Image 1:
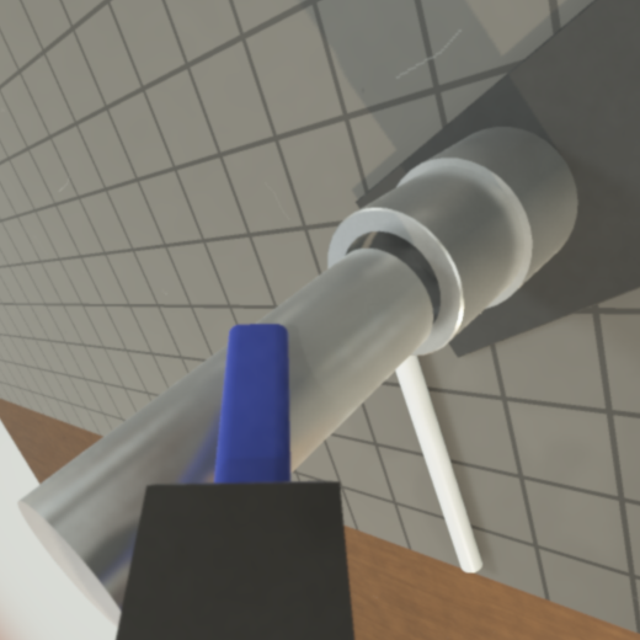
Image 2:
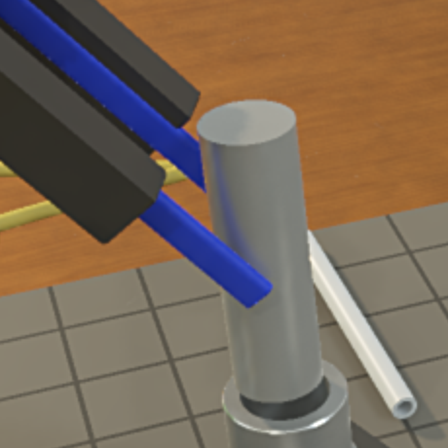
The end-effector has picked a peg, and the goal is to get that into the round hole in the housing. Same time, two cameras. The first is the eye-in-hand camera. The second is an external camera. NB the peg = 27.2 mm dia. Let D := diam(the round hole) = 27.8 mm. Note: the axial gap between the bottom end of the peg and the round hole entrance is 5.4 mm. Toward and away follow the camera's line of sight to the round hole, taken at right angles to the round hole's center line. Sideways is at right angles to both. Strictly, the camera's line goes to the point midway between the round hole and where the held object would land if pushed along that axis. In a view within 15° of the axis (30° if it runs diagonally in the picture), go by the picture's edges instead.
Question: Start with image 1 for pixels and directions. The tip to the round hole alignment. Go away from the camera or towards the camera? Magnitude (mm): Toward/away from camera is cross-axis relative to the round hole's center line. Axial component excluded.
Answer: 0.3 mm away
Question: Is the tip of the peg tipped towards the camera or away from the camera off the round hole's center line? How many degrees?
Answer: 1° towards
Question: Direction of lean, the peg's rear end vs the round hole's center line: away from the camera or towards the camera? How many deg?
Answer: 1° away
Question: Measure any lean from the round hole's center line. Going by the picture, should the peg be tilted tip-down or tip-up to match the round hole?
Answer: tip-down
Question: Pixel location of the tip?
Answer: (381, 301)
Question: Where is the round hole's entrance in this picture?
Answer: (389, 286)
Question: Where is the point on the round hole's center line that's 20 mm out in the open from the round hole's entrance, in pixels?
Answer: (337, 325)
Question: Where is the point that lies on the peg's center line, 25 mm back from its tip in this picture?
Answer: (314, 359)
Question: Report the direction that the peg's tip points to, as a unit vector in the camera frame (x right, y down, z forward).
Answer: [0.65, -0.54, 0.53]
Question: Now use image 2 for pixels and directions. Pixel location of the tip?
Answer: (278, 375)
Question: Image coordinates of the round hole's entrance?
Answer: (285, 391)
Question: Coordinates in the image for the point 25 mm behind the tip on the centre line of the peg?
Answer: (270, 307)
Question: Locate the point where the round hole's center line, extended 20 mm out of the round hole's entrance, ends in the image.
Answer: (279, 339)
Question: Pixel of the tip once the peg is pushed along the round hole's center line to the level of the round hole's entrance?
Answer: (280, 389)
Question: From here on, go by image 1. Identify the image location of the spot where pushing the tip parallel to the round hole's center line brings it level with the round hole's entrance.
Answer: (394, 291)
